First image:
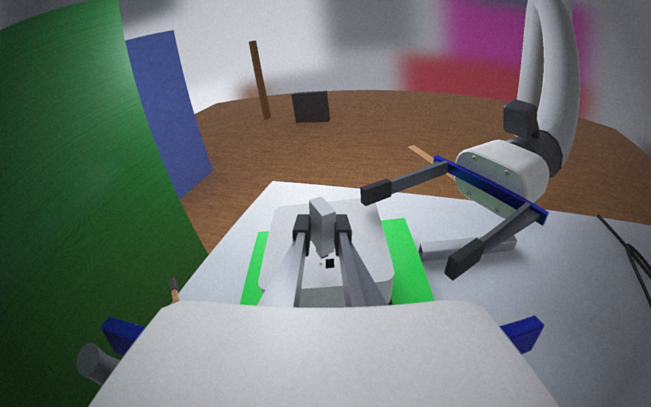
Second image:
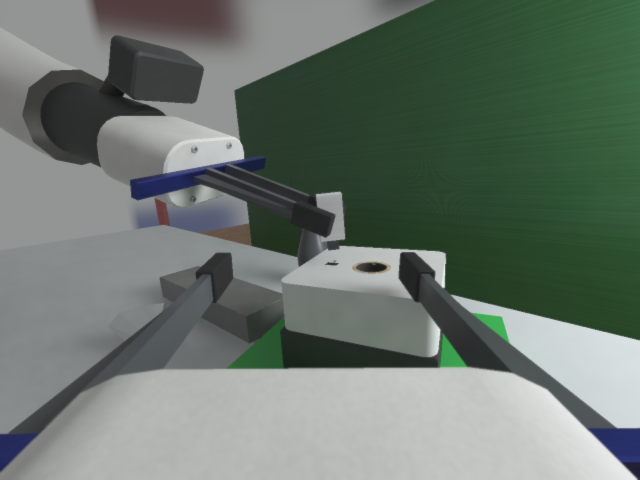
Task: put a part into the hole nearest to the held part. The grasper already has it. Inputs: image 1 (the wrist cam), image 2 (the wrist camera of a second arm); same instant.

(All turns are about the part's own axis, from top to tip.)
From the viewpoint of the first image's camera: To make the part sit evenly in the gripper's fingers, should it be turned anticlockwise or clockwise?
Clockwise

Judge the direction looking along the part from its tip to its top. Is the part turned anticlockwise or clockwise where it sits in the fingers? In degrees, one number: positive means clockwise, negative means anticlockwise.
27

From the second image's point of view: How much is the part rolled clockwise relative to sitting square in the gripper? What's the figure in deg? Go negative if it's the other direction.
-27

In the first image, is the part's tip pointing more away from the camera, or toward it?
Away

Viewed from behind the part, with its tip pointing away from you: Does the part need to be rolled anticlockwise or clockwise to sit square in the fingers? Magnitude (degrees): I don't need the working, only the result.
Clockwise, 27°
